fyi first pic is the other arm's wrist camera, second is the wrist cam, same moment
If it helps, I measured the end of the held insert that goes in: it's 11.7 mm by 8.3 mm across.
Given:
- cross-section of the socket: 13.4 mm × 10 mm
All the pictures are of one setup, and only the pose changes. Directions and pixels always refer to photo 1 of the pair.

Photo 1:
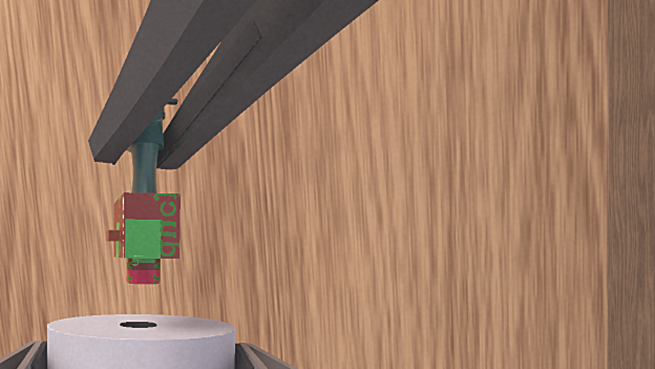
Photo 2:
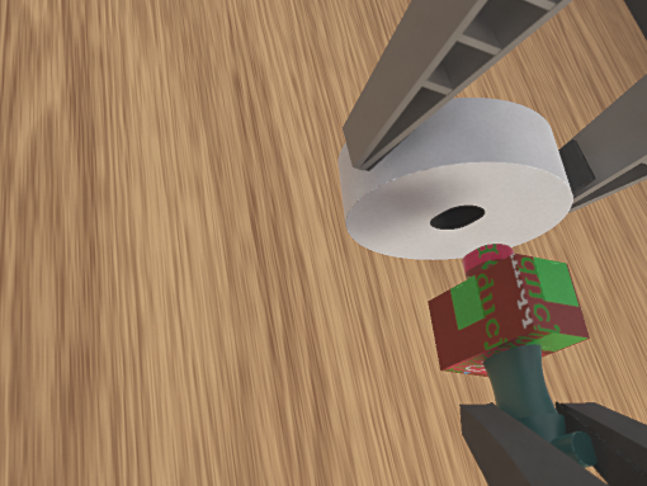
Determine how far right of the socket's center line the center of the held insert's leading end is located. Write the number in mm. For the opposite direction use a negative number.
1.1

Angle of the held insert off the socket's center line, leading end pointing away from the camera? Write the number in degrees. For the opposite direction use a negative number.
0.0

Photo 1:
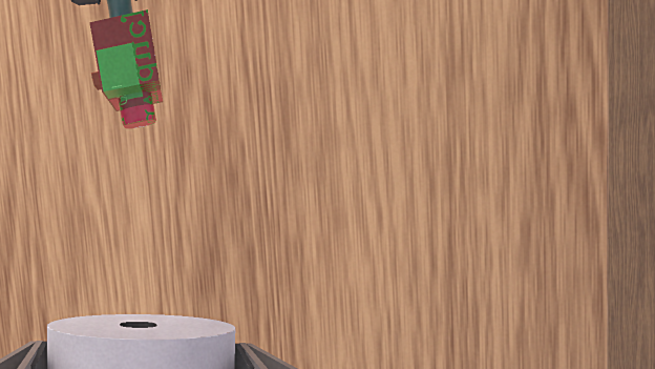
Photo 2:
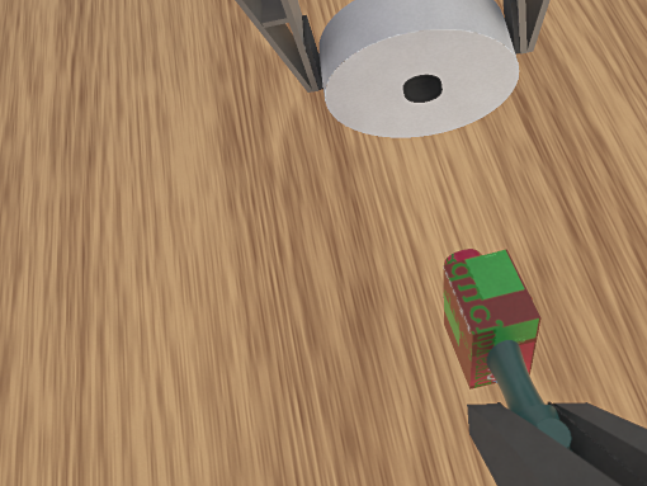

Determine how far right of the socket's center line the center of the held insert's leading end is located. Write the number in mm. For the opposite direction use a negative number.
-0.2

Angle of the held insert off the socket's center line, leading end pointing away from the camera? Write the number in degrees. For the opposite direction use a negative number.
4.7

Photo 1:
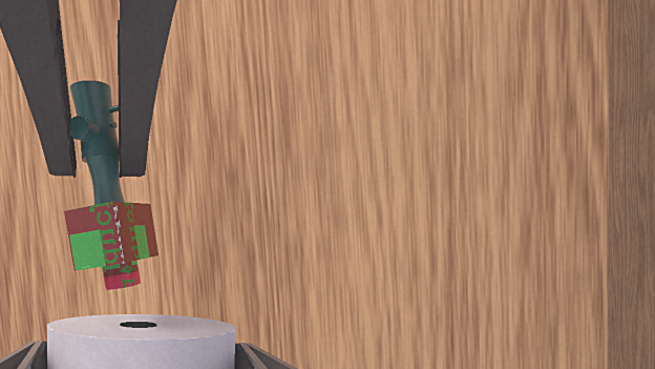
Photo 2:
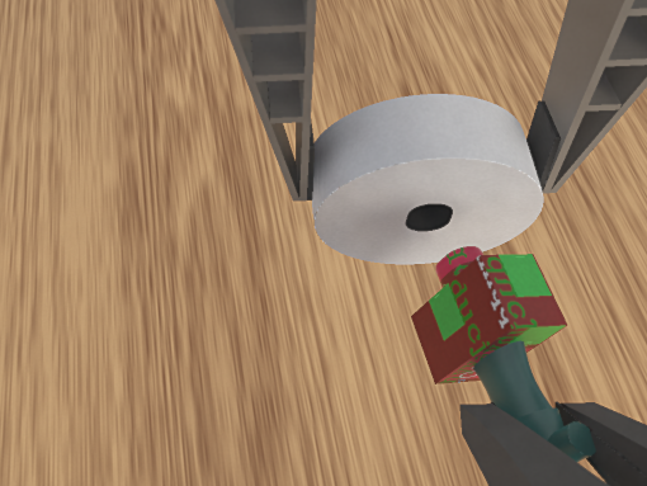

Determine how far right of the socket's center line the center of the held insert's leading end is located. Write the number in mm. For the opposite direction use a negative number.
-4.1

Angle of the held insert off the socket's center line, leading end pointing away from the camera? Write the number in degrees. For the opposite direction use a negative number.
0.2

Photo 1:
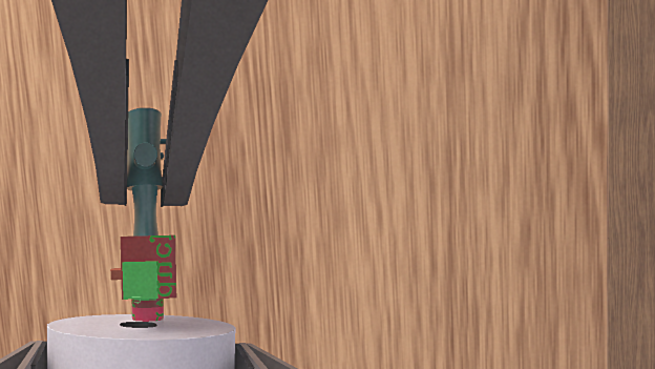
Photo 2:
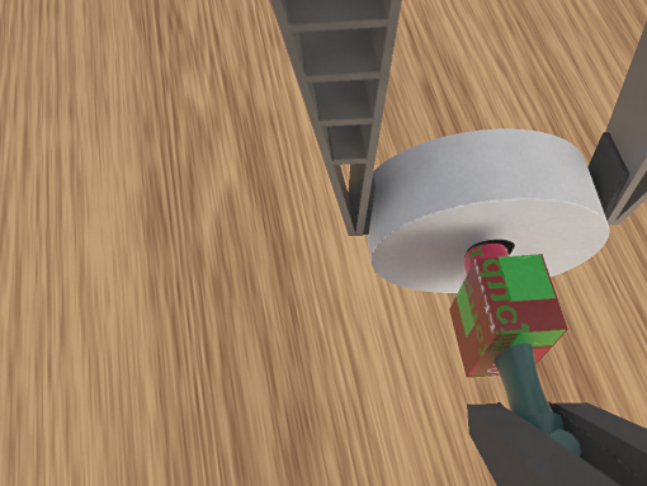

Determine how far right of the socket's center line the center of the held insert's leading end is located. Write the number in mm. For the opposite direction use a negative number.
2.5

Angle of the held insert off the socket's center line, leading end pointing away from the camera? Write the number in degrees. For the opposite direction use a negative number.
0.1
